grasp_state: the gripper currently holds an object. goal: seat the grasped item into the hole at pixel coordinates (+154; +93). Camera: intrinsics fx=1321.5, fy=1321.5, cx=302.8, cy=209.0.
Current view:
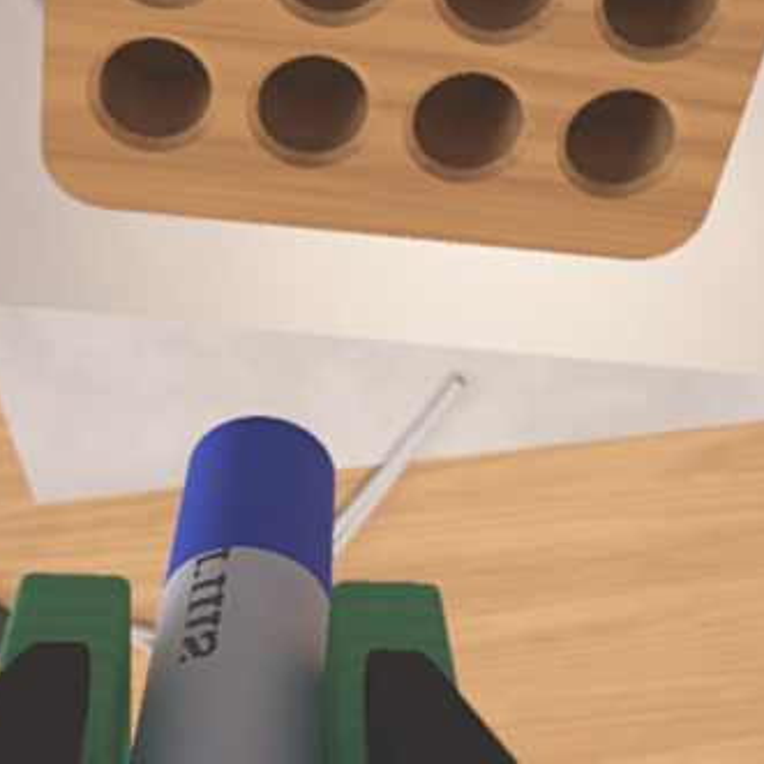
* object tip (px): [262, 473]
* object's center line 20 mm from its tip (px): [243, 627]
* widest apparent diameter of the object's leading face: 148 px
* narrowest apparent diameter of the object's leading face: 117 px
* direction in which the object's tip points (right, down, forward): [0.05, -0.46, 0.89]
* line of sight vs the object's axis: 39°
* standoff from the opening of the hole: 0.068 m
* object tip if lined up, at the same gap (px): [97, 433]
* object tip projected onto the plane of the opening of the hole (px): [266, 127]
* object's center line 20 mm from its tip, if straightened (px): [259, 644]
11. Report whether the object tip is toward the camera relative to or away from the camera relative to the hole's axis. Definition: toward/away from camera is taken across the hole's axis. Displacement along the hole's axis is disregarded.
away
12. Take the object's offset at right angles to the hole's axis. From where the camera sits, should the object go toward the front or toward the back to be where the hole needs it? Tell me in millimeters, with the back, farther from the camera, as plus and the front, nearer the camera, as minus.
-4 mm
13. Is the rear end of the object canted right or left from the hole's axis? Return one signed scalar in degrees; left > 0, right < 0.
4
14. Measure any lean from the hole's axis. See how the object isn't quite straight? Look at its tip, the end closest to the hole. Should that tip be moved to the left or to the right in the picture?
Left
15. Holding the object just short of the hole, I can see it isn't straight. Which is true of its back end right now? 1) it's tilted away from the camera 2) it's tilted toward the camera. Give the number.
2
